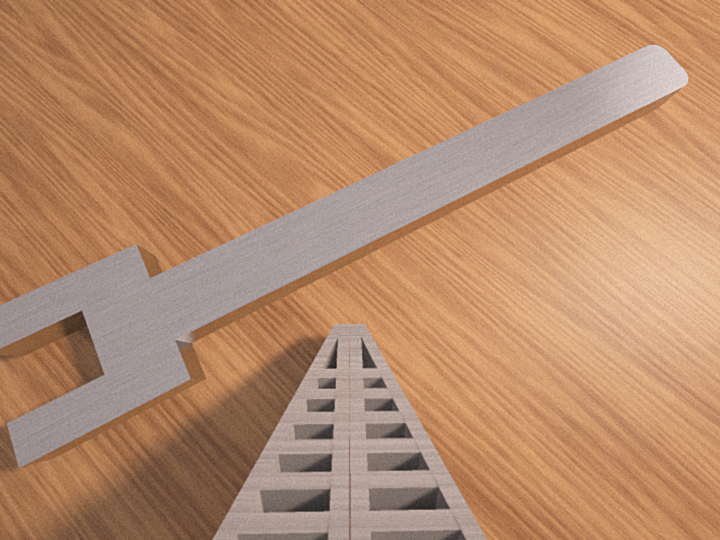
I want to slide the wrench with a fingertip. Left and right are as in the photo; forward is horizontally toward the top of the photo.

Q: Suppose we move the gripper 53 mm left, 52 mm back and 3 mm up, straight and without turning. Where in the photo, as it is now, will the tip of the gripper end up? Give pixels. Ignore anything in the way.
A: [157, 526]

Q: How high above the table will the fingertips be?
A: 11 mm

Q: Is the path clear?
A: Yes

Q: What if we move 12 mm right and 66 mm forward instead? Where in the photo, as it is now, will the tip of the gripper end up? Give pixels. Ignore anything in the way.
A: [384, 160]

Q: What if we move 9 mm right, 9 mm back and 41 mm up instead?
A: [389, 362]

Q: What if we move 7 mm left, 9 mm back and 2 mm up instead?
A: [327, 365]
